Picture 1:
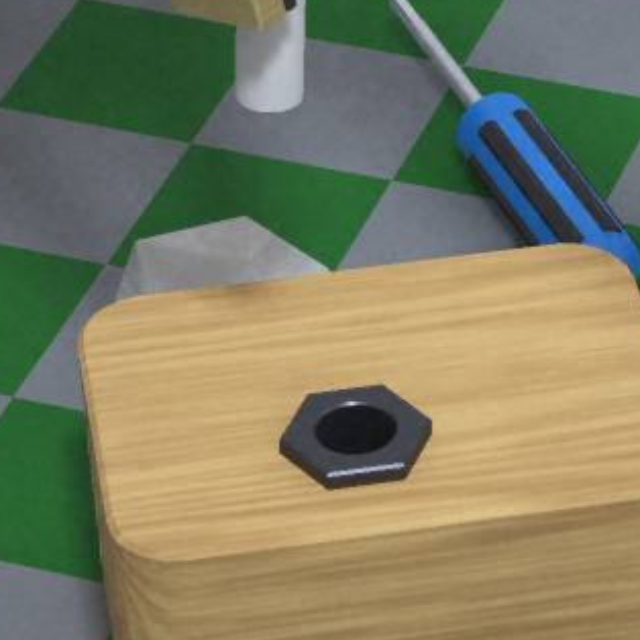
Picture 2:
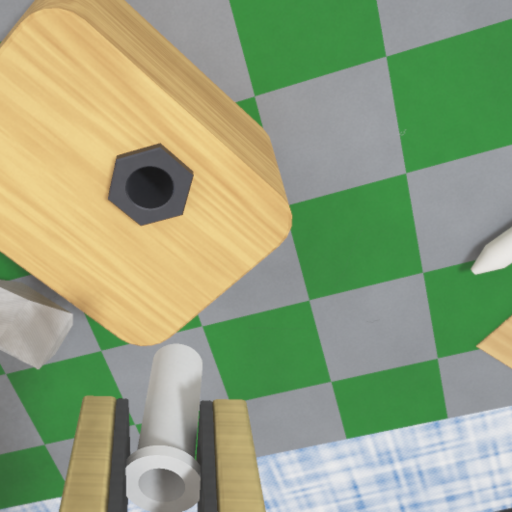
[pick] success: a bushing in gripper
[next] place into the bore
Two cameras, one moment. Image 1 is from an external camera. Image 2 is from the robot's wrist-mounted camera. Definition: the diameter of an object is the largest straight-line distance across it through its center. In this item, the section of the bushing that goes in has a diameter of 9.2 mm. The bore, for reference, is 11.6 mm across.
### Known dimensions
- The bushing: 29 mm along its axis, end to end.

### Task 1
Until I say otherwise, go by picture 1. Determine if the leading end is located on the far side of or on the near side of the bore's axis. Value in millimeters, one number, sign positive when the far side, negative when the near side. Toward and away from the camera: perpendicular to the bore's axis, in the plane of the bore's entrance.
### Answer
-1.0
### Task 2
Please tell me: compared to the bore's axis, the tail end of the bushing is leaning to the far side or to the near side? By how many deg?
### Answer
3° to the far side
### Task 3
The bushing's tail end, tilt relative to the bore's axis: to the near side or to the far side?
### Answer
Far side
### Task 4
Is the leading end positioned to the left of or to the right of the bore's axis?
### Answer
Left
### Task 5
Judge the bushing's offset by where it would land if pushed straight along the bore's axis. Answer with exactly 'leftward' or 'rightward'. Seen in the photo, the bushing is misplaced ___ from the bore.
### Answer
leftward
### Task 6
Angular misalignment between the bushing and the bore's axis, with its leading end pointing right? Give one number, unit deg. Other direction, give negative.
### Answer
-4
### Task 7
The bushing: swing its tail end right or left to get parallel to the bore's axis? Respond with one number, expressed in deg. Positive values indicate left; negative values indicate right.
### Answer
4
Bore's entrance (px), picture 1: (355, 427)
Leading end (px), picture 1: (269, 94)
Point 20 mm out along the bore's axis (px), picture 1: (349, 318)
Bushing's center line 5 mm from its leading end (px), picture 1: (269, 62)
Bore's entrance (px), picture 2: (150, 188)
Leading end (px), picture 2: (177, 363)
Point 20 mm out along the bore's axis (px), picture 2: (147, 228)
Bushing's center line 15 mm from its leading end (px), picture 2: (170, 420)
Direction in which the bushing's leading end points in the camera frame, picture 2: [0.13, -0.50, 0.86]
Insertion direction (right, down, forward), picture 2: [0.04, -0.52, 0.85]
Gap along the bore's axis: 59.7 mm
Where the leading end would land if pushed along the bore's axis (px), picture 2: (176, 211)
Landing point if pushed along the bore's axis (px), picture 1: (292, 435)
